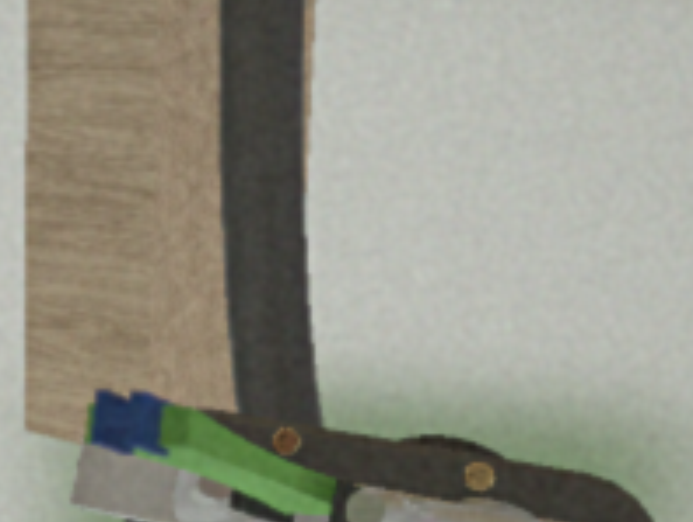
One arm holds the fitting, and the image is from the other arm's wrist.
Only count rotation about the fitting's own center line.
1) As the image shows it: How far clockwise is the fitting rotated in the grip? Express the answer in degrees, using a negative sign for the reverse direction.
-7
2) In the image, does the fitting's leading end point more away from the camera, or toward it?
Toward
